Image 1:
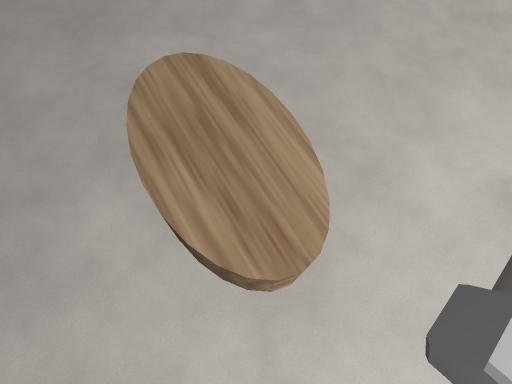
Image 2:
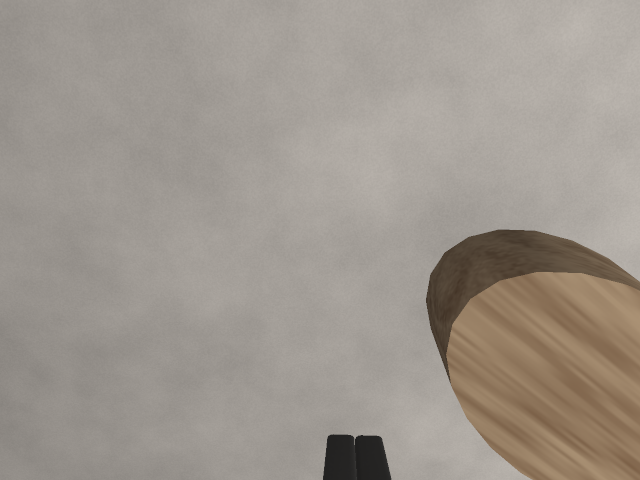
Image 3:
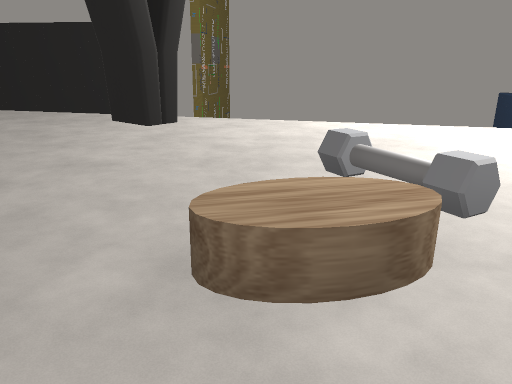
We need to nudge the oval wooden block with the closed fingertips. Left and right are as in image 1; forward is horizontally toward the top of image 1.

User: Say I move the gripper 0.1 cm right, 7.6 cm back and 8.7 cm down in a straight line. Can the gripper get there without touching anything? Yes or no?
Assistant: Yes
